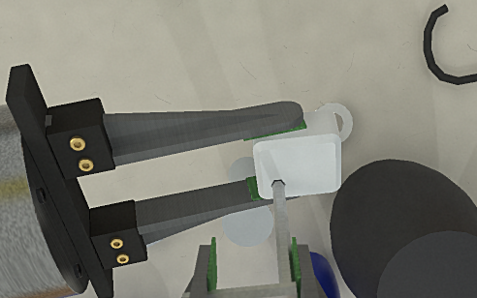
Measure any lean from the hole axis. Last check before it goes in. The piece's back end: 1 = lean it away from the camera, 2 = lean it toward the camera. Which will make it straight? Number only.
1
